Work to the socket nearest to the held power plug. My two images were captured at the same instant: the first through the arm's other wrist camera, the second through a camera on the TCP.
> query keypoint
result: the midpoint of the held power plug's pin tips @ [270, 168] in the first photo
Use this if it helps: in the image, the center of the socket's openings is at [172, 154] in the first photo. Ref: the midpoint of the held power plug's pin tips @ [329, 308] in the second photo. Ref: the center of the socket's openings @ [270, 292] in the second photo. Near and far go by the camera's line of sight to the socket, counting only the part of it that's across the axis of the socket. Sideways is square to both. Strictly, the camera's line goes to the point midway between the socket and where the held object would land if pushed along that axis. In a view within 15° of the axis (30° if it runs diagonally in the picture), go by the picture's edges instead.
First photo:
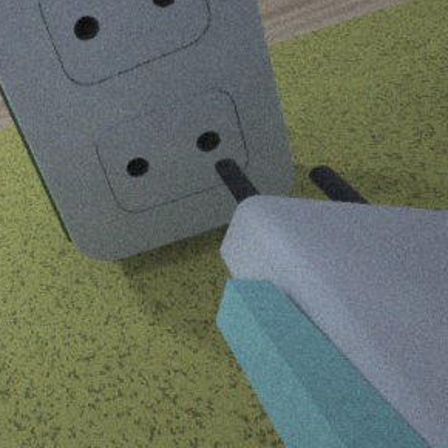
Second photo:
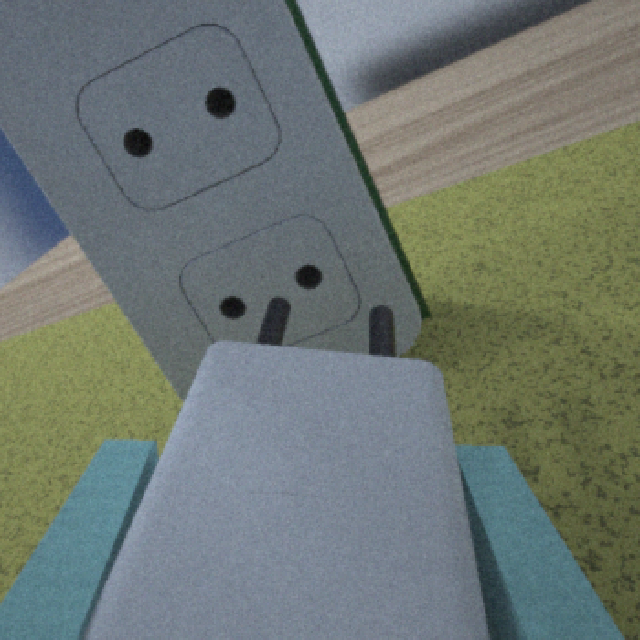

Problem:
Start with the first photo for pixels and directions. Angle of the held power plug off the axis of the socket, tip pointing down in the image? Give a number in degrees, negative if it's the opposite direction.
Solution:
-11
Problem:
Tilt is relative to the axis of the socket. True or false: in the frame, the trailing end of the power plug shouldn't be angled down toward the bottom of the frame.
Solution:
True
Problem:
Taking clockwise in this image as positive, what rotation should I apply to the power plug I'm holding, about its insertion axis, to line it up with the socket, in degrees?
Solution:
-25°
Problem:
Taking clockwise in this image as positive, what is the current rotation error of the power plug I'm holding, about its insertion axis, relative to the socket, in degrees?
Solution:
+25°
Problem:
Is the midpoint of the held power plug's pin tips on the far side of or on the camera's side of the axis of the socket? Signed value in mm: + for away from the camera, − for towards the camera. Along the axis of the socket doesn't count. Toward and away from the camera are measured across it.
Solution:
6.0
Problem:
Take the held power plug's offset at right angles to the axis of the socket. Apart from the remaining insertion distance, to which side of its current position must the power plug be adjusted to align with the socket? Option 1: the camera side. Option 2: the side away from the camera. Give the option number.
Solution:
1
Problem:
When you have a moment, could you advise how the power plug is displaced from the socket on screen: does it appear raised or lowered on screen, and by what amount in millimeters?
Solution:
Raised, 12.3 mm
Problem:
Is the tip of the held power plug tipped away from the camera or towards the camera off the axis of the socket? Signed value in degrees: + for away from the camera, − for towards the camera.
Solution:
1
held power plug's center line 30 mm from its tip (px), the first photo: [382, 294]
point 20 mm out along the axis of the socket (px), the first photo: [219, 201]
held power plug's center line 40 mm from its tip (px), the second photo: [301, 542]
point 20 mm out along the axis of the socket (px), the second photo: [262, 347]
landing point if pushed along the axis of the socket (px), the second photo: [326, 269]
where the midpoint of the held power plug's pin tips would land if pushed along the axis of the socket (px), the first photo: [224, 135]
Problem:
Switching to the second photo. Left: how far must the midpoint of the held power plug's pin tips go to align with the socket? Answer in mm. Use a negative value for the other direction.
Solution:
12.3
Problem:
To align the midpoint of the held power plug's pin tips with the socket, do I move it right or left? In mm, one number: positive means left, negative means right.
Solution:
12.3
